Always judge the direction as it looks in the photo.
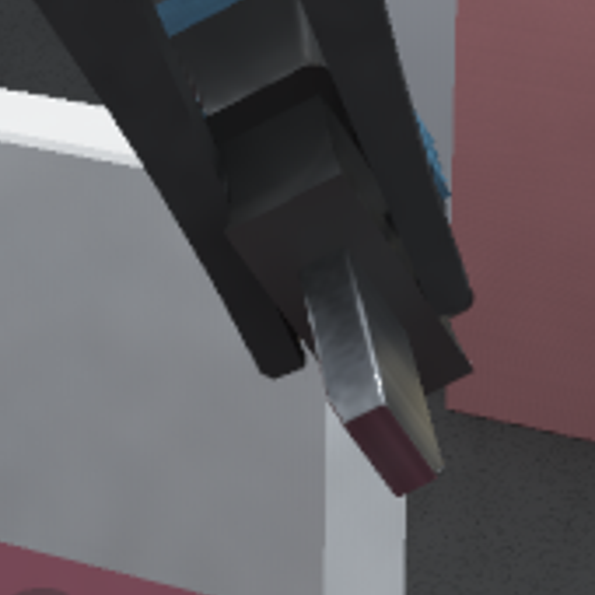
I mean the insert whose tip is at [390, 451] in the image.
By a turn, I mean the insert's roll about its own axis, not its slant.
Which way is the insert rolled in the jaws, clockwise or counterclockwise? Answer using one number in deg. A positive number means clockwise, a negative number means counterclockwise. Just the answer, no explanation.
-6.8

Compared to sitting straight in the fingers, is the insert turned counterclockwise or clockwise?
Counterclockwise
